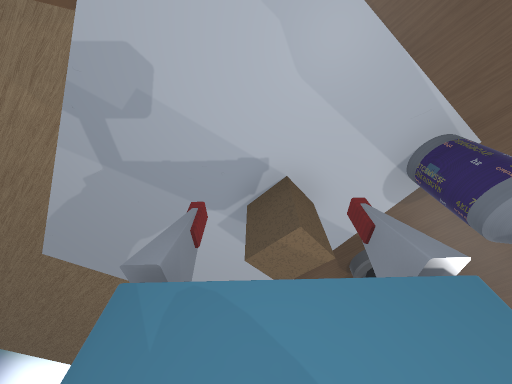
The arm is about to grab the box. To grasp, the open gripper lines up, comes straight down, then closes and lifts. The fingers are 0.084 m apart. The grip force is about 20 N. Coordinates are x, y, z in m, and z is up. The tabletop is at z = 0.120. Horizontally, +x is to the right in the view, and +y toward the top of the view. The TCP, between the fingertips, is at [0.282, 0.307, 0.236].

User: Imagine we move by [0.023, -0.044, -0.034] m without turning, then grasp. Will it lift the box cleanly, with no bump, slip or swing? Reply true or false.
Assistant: false

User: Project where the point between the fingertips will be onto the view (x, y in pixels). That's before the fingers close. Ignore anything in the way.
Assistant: [297, 223]

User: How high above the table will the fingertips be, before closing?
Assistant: 0.082 m

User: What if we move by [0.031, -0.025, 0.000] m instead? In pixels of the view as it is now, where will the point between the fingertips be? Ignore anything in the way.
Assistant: [321, 236]

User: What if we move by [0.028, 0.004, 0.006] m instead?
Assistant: [329, 208]

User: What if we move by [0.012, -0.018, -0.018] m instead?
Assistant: [290, 211]

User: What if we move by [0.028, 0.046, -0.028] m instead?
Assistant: [326, 114]

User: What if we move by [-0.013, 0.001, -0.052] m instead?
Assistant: [254, 166]

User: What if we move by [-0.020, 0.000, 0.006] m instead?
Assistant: [242, 215]

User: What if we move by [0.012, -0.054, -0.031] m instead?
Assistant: [283, 233]

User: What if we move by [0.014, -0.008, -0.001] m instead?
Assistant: [299, 217]
